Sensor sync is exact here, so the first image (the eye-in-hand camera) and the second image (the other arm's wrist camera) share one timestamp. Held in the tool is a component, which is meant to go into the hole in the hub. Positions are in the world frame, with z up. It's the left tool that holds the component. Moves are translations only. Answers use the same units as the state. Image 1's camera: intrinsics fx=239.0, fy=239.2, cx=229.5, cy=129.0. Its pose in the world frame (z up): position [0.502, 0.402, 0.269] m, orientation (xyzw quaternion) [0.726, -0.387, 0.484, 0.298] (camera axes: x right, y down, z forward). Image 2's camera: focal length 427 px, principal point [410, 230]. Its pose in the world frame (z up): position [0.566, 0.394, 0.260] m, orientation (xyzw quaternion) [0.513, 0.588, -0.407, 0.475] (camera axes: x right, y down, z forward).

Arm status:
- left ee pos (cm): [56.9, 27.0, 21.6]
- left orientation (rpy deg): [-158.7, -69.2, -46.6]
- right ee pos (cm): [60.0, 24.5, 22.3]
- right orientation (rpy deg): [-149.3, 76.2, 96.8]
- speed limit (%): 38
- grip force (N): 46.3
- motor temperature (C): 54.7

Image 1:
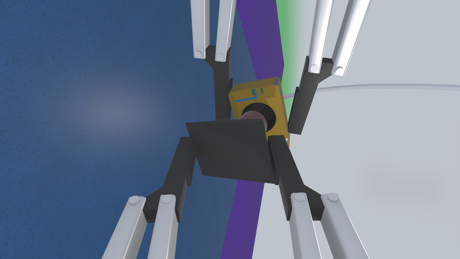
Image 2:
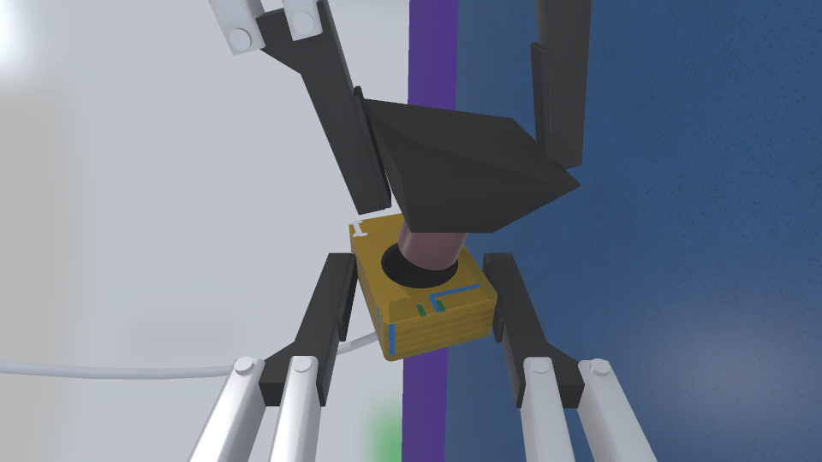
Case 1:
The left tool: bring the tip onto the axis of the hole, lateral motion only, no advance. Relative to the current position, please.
[0.1, 0.2, 0.3]
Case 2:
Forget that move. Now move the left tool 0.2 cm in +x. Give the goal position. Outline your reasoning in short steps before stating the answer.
Now at [56.9, 27.0, 21.6]
Move by [0.2, 0.0, 0.0]
x: 56.9 + 0.2 = 57.1
y: 27.0 + 0.0 = 27.0
z: 21.6 + 0.0 = 21.6
=> [57.1, 27.0, 21.6]
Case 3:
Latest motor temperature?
54.7 C
